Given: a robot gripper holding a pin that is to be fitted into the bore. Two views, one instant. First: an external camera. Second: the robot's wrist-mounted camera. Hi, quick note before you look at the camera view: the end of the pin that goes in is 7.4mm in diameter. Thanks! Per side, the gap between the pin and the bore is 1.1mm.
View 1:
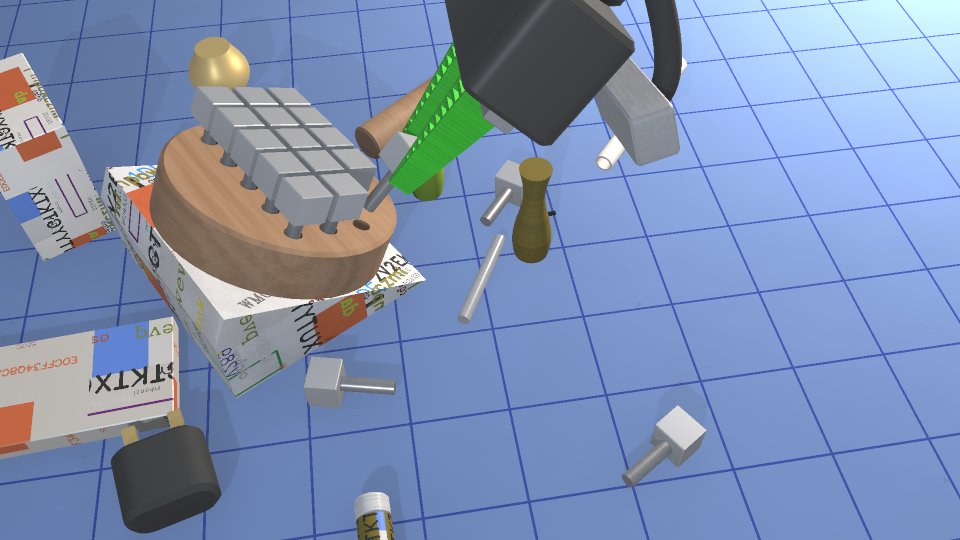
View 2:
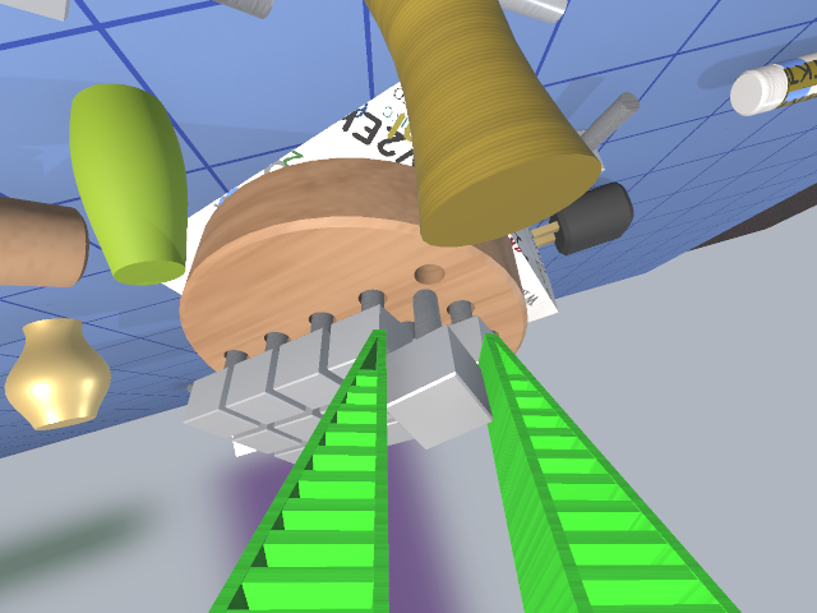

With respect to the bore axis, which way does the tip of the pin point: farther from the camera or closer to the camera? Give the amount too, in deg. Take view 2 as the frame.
Farther, 17.1 deg
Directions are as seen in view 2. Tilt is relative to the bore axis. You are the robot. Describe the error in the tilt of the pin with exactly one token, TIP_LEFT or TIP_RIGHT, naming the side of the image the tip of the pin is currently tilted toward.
TIP_LEFT
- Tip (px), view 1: (367, 207)
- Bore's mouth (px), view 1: (361, 224)
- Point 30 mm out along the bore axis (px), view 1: (378, 177)
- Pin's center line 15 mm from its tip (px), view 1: (384, 186)
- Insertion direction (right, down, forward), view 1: [-0.37, 0.79, 0.50]
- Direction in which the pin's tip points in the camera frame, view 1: [-0.62, 0.68, 0.38]
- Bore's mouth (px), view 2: (429, 274)
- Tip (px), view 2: (425, 299)
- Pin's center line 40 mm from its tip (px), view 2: (437, 401)
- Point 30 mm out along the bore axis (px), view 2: (436, 358)
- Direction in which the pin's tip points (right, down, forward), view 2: [-0.04, -0.59, 0.81]
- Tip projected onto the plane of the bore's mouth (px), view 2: (423, 273)
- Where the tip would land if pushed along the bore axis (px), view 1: (362, 223)
